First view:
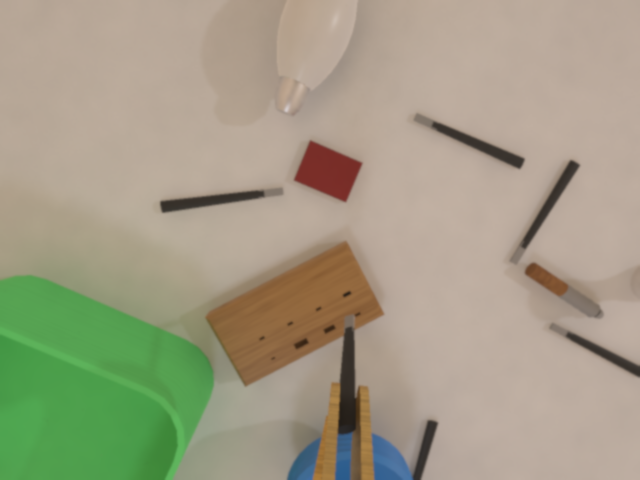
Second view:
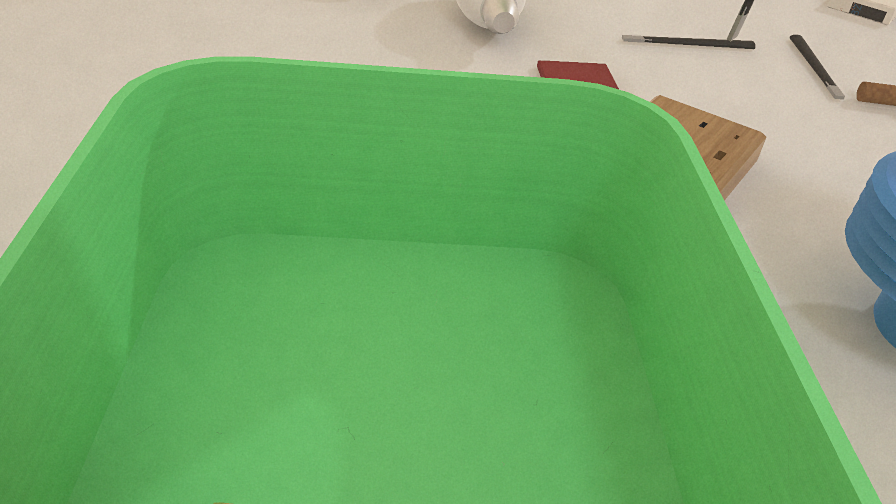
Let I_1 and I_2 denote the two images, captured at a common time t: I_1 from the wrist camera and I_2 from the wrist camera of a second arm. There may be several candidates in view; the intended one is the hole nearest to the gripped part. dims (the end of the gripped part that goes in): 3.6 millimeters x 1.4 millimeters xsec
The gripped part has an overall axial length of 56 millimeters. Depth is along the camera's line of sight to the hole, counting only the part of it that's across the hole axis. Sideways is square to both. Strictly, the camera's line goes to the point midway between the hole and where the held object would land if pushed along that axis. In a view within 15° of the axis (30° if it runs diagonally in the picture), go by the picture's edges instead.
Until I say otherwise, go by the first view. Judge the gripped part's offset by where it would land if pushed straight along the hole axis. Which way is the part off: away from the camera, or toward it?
away
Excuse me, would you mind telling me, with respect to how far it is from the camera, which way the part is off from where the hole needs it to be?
Too far from the camera
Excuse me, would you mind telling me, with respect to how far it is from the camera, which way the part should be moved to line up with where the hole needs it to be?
Nearer the camera
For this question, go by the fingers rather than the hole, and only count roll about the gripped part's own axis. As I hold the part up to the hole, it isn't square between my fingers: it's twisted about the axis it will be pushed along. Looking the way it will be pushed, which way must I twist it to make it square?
Clockwise
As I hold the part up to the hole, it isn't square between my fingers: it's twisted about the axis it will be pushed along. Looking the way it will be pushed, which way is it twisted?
Counterclockwise
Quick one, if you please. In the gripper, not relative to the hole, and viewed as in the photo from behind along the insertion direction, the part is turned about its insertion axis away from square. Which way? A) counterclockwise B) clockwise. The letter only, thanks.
A
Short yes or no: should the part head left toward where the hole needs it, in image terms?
No
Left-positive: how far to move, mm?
-2.0 mm
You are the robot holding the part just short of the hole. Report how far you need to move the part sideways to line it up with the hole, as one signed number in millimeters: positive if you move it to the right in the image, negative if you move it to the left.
+2.0 mm
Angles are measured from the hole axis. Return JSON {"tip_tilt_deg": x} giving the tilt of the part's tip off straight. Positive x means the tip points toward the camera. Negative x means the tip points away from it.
{"tip_tilt_deg": 11}
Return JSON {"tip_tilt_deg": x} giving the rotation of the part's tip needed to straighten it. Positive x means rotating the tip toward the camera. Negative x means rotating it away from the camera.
{"tip_tilt_deg": -11}
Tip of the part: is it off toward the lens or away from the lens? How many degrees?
Toward the lens, 11°
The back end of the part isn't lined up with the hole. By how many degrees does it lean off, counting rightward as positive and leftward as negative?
-10°
